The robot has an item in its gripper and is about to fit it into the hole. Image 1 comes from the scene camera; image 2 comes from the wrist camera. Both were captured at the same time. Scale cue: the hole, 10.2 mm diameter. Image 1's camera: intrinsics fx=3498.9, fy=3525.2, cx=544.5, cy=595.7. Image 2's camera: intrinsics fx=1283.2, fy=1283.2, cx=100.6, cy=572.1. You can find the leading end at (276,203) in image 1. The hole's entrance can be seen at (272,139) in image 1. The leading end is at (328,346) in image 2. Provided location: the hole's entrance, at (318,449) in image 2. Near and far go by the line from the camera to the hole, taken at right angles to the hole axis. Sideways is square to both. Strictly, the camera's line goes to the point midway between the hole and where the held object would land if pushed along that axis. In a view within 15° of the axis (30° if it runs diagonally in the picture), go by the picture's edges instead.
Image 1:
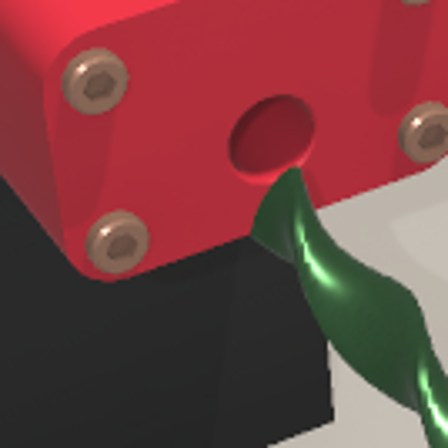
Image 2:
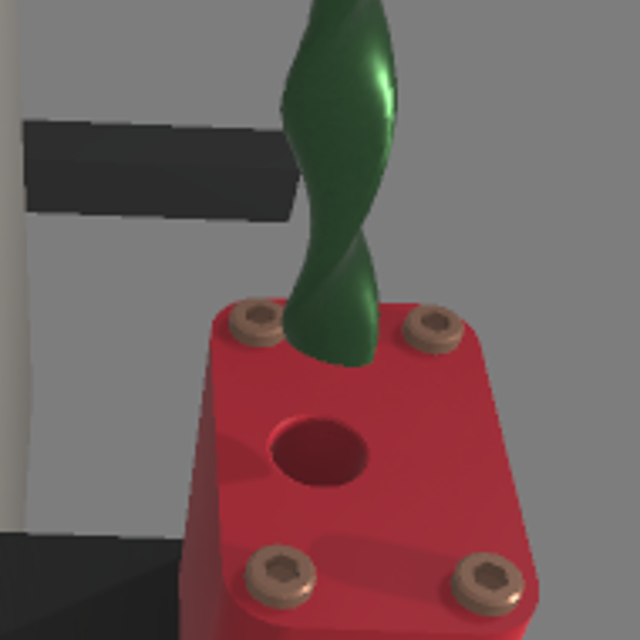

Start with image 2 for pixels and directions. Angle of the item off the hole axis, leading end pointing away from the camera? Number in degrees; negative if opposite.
4.8
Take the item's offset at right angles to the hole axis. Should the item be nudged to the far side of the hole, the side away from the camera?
No
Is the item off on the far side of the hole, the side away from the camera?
Yes
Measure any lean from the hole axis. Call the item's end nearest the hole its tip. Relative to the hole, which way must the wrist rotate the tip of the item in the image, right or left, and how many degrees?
Left, 7.5 degrees
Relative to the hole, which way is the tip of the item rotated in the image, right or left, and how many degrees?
Right, 7.5 degrees
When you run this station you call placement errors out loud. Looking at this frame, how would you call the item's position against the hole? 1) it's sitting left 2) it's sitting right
1
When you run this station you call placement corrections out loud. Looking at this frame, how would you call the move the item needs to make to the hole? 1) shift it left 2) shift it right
2
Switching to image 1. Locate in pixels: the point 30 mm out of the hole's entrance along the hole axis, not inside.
(404,285)
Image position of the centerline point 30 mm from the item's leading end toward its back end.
(426,384)
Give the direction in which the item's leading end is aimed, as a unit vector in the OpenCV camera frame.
[-0.54, -0.66, 0.53]
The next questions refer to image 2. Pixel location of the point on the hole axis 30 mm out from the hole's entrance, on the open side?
(374,212)
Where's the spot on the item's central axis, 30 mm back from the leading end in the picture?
(338,86)
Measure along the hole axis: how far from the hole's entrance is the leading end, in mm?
10.3 mm
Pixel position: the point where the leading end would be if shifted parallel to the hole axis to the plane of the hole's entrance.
(312,418)
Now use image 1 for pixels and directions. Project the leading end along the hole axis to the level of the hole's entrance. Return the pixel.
(233,155)
